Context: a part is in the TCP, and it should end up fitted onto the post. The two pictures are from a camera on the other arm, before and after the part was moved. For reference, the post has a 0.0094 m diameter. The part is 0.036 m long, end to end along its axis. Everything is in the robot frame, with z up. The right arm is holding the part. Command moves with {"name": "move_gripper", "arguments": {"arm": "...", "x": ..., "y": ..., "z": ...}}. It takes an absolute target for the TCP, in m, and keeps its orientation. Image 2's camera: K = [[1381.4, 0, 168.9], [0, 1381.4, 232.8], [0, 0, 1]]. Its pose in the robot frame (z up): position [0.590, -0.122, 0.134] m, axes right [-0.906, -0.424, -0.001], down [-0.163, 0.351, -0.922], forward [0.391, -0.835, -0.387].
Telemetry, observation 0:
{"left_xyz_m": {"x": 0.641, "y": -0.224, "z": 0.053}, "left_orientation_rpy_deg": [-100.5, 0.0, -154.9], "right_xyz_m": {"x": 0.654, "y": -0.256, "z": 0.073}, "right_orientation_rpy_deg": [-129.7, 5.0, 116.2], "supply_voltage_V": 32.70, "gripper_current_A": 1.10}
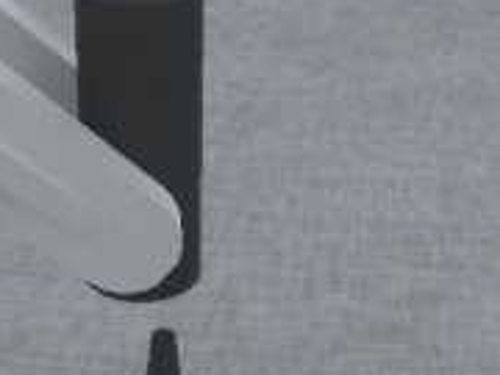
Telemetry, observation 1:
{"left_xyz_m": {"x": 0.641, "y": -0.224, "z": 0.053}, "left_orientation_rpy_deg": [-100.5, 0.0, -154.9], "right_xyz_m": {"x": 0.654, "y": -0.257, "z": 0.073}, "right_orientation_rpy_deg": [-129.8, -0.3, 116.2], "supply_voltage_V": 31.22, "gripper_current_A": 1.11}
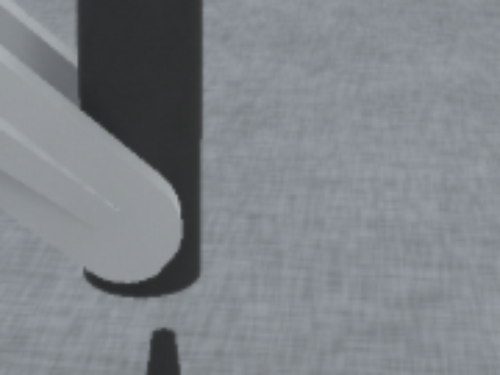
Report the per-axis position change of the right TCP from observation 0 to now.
{"x": 0.000, "y": -0.001, "z": 0.000}
